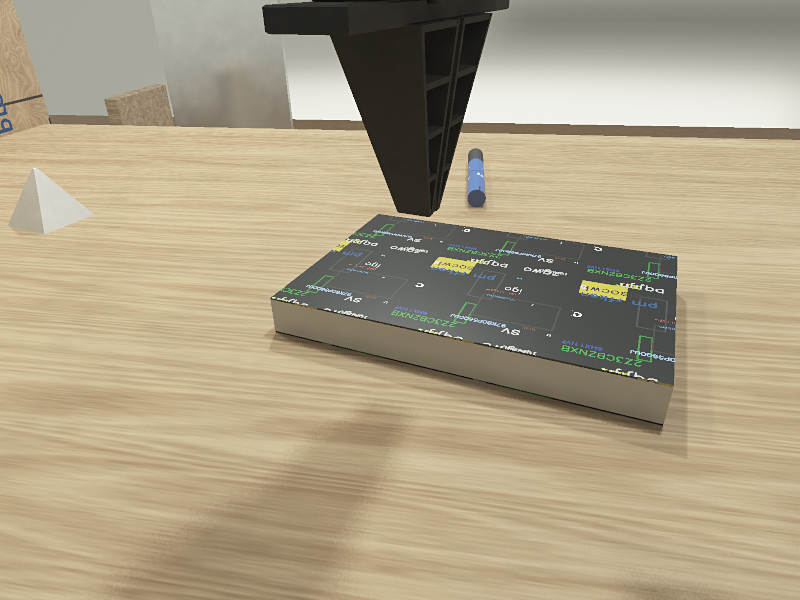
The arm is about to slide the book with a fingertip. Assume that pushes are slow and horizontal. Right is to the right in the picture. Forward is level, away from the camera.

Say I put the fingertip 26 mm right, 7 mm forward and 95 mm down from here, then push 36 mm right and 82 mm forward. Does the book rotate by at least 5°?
Yes
